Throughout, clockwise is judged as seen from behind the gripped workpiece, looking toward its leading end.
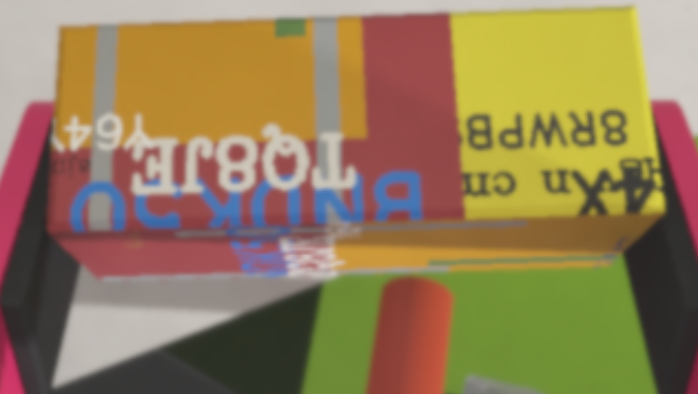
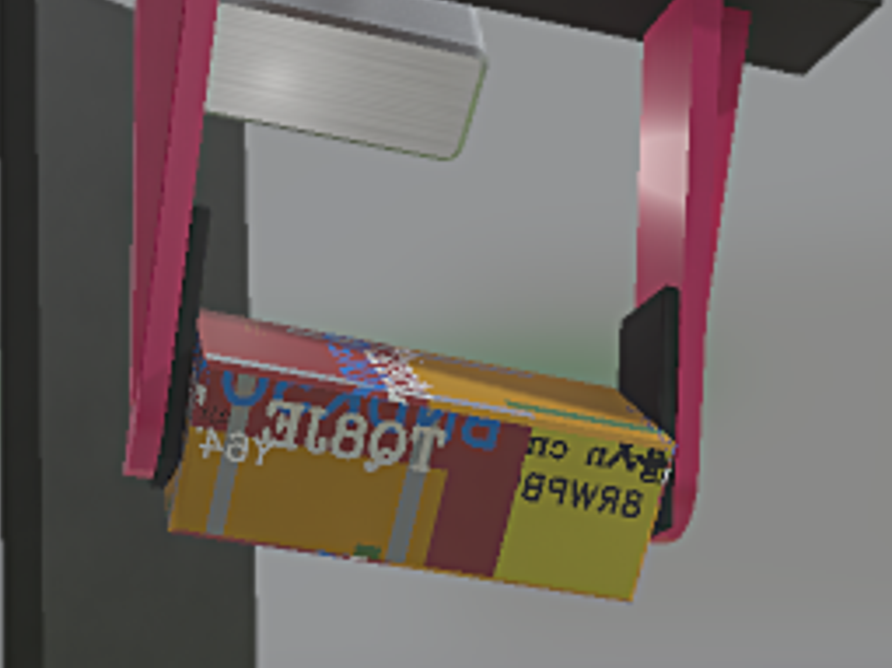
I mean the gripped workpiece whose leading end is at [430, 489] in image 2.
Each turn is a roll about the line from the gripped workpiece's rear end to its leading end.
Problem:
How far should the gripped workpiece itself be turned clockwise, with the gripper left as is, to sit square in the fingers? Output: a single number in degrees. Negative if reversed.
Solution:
1.9
